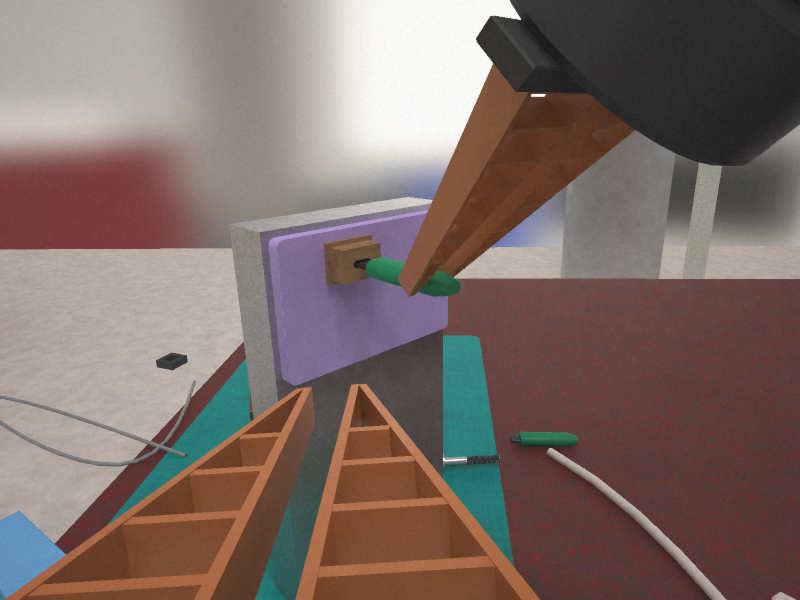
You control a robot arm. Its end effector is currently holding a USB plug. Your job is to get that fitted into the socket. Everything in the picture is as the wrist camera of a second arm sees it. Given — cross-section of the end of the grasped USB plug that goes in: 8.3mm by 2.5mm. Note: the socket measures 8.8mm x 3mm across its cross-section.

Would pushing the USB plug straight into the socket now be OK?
Yes. It's lined up and straight, so push it straight in.

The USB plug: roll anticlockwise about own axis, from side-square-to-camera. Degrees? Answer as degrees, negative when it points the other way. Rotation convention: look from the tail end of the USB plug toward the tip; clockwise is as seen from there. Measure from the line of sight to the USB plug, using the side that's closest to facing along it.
+23
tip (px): (365, 264)
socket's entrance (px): (362, 263)
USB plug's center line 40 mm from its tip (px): (435, 283)
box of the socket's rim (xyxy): [354, 258, 371, 268]
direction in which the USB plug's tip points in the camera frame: [-0.67, -0.22, 0.71]
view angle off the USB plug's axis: 40°
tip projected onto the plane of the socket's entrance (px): (362, 263)
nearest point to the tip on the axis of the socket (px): (365, 264)
